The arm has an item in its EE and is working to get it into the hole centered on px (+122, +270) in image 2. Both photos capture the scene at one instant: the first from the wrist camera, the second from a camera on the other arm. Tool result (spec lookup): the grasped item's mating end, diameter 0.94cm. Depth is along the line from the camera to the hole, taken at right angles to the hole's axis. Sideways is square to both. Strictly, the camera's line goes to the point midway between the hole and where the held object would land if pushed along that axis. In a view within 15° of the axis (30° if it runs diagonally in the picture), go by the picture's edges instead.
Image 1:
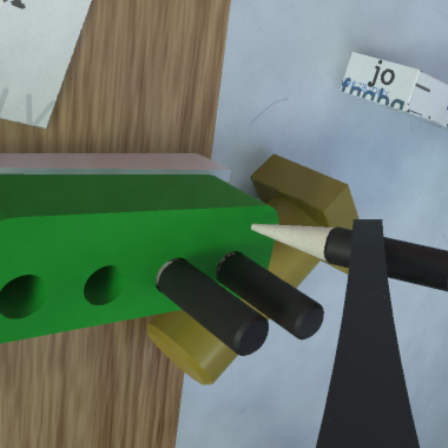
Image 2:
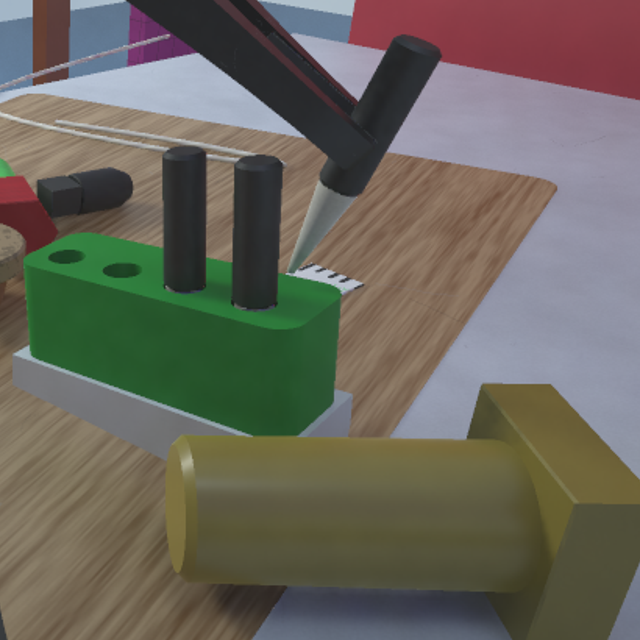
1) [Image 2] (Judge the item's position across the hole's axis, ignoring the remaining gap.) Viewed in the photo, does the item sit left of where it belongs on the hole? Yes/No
No

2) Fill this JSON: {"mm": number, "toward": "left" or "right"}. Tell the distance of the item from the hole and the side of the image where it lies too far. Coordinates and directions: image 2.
{"mm": 42, "toward": "right"}

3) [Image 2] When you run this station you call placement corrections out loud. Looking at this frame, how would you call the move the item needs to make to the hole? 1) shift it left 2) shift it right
1

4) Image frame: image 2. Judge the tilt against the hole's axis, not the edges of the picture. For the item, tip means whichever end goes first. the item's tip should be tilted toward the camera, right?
yes

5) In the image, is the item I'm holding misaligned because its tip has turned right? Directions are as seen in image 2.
No

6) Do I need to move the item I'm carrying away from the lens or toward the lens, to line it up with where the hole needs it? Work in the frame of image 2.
I need to move it away from the lens.
